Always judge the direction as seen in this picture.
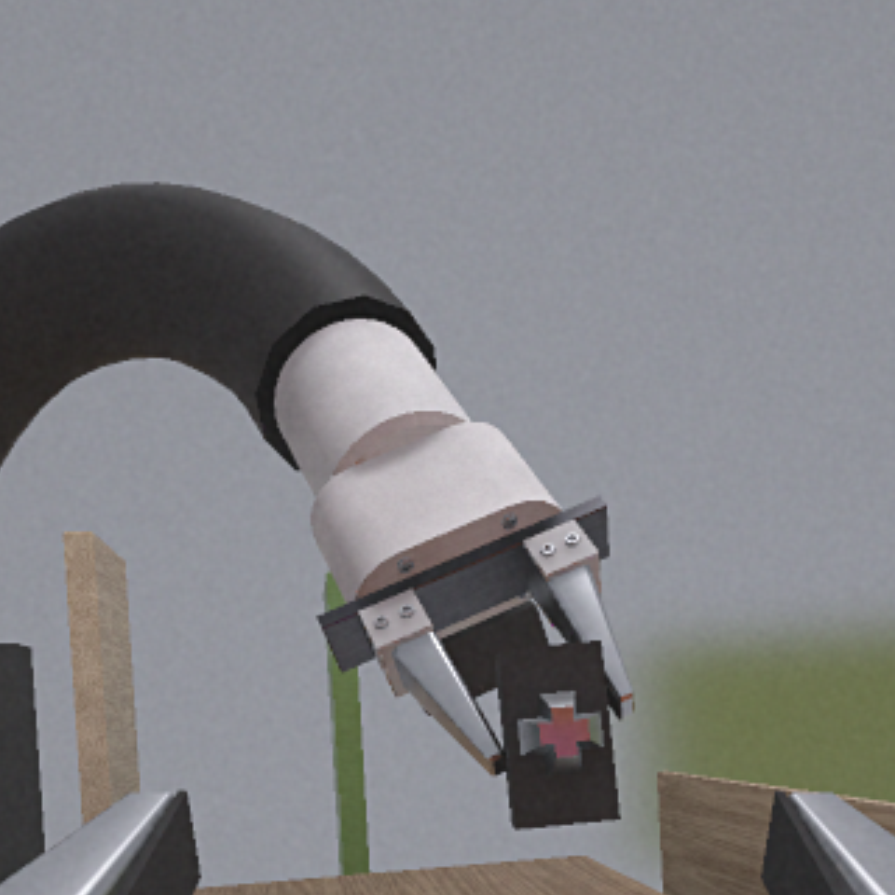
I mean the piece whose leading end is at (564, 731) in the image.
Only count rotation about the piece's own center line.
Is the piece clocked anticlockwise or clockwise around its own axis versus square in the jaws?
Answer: clockwise
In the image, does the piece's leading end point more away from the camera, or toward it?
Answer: toward
